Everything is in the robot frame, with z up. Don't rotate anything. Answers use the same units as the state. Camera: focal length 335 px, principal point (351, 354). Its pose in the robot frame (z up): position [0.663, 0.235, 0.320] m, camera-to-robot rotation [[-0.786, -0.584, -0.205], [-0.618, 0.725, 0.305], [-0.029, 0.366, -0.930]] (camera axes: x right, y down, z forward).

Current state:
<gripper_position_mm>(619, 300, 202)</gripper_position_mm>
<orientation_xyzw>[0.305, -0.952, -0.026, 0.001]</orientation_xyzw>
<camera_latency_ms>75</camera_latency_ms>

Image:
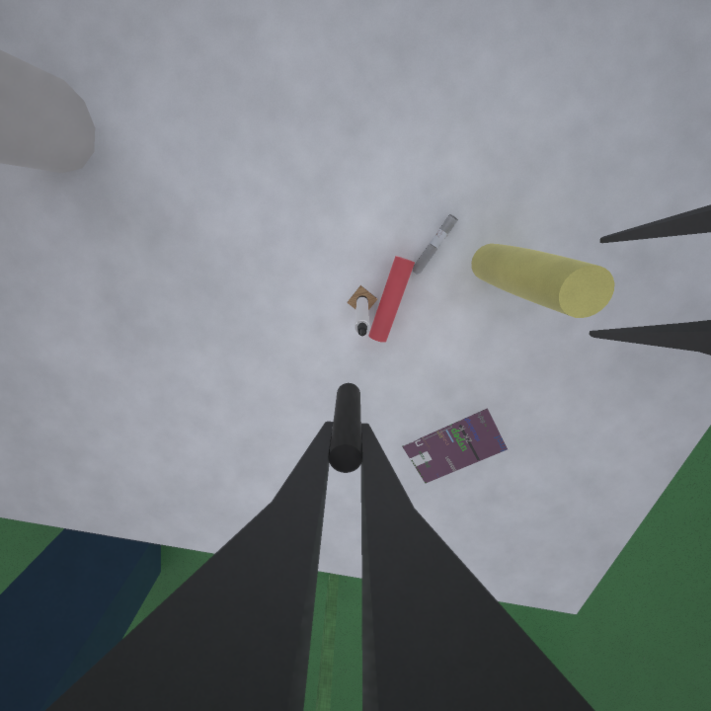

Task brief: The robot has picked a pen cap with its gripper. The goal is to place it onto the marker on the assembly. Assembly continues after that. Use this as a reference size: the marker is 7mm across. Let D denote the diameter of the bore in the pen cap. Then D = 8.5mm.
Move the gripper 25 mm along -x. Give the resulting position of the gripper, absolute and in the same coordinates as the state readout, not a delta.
(594, 300, 202)
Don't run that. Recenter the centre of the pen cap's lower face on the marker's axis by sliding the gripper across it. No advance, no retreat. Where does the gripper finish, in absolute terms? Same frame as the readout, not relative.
(618, 290, 202)
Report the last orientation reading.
[0.305, -0.952, -0.026, 0.001]
